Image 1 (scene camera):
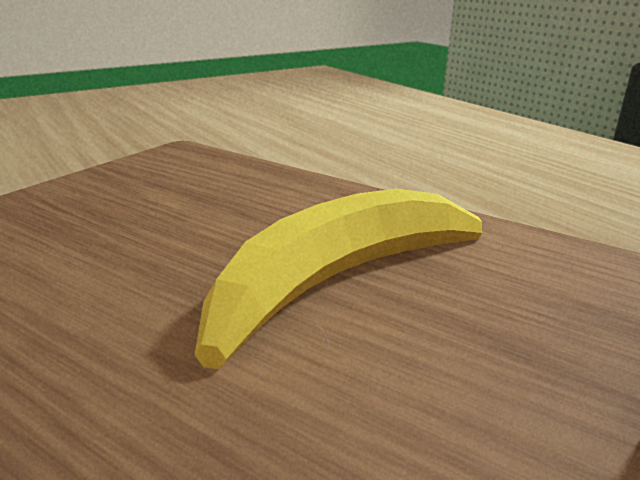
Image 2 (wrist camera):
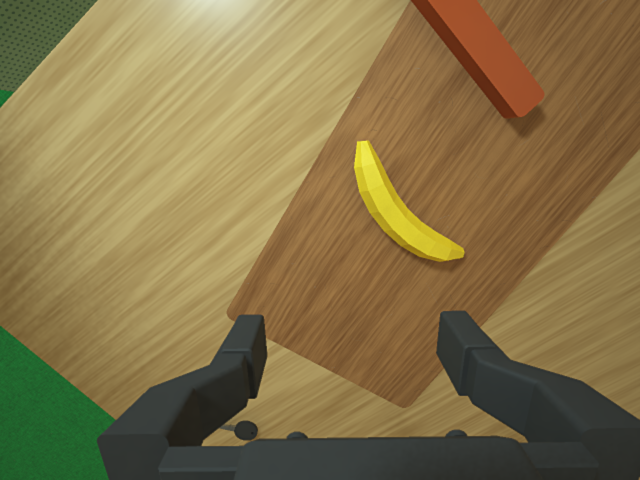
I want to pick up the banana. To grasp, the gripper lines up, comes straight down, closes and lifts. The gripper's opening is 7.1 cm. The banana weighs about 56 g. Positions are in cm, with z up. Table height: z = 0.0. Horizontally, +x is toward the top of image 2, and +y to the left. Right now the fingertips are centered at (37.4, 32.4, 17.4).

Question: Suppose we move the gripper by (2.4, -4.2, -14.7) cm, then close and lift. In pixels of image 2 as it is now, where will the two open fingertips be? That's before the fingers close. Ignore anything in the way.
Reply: (344, 207) and (429, 205)

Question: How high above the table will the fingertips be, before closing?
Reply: 2.7 cm

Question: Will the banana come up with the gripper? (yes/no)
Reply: no

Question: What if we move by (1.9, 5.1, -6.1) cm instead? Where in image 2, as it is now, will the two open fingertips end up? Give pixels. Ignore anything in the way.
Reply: (195, 245) and (316, 242)

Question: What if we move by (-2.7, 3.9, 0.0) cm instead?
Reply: (181, 388) and (341, 386)

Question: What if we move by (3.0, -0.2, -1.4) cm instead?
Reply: (272, 256) and (438, 252)

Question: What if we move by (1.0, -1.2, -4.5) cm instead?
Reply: (301, 271) and (433, 268)

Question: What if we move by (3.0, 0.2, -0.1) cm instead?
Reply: (257, 267) and (440, 263)

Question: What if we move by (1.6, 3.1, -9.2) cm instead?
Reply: (242, 235) and (347, 232)

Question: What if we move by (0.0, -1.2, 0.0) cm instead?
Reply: (294, 336) and (466, 333)

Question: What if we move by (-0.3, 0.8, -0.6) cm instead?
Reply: (251, 332) and (414, 329)
